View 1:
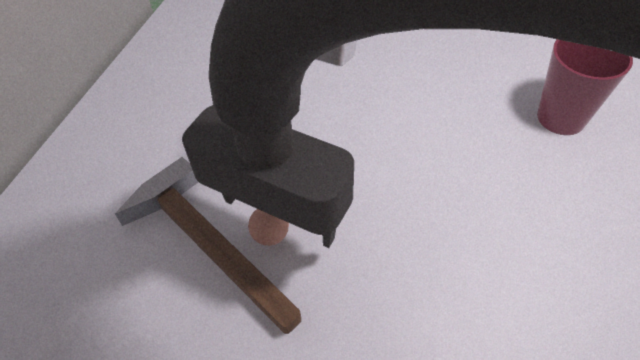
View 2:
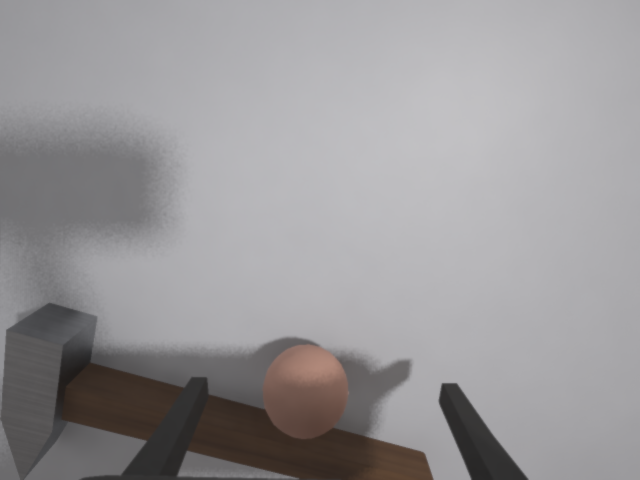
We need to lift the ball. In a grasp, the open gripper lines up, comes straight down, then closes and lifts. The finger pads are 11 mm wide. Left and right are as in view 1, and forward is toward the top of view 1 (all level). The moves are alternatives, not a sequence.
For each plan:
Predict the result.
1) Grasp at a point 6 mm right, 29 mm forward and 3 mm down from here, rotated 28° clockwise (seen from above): The fingers miss it, and close on air.
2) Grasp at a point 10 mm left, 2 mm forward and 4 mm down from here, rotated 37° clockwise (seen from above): It's held firmly, and lifts cleanly.
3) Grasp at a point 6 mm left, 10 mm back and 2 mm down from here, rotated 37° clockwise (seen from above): It's held firmly, and lifts cleanly.
